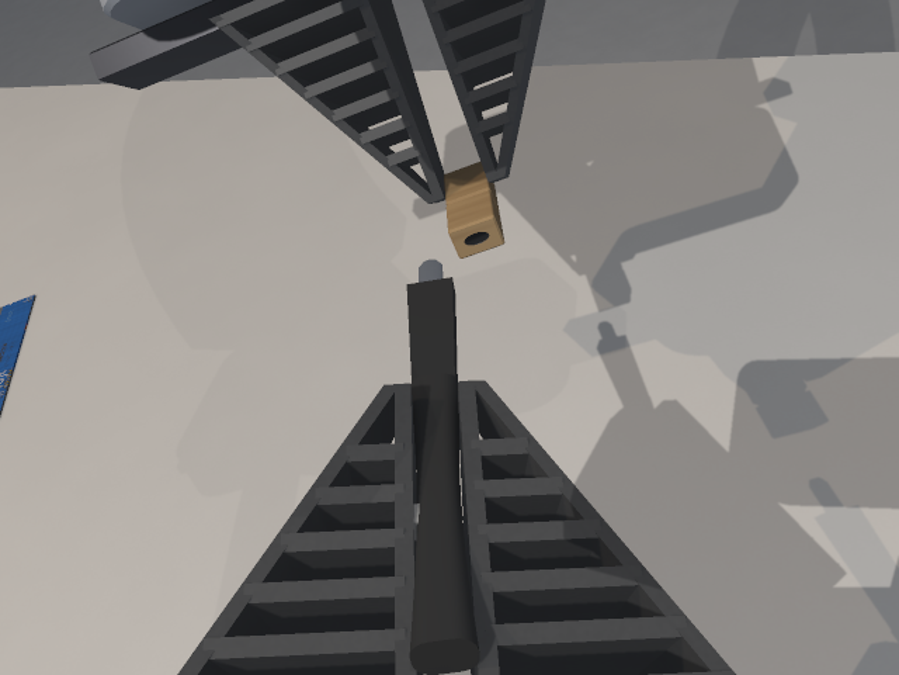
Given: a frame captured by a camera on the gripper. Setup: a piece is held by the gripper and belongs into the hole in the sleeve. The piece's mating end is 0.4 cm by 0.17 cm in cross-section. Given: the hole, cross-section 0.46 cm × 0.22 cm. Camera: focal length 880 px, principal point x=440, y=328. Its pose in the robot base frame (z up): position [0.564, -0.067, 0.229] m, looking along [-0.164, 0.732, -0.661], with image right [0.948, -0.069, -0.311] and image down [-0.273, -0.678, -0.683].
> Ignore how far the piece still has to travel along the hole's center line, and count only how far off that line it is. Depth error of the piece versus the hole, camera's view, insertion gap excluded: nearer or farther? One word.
nearer
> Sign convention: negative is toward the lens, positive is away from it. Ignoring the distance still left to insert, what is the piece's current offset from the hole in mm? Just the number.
-4.5
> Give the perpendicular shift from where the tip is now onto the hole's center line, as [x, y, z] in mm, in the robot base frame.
[7.1, -0.7, -6.3]
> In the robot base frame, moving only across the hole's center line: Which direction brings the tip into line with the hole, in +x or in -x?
+x
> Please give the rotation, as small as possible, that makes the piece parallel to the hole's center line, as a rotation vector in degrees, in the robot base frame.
[3, 0, -1]
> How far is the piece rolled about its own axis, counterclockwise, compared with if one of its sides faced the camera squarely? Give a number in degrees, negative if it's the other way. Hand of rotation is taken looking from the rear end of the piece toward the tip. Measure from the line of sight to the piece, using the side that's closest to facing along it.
8.1
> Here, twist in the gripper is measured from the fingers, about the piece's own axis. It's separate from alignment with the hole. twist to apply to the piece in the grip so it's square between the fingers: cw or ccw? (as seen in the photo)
cw
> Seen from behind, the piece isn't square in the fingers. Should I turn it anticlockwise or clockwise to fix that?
clockwise
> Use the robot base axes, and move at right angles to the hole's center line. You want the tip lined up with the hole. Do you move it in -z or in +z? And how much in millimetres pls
-z, 6.3 mm
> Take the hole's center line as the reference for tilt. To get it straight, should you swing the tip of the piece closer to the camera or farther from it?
closer
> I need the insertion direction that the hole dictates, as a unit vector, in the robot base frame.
[0.00, 0.99, -0.12]
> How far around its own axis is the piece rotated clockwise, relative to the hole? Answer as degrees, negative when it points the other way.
11.6
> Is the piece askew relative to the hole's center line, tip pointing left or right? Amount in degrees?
0.0°
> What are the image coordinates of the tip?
x=430, y=262
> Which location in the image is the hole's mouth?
x=476, y=238
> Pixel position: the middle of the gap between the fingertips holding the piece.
x=435, y=400
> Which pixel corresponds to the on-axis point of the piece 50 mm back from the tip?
x=437, y=465
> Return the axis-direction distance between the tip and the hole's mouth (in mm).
13.7 mm
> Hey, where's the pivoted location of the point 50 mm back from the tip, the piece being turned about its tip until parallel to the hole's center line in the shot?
x=439, y=483
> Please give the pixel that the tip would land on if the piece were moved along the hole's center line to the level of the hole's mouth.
x=428, y=221
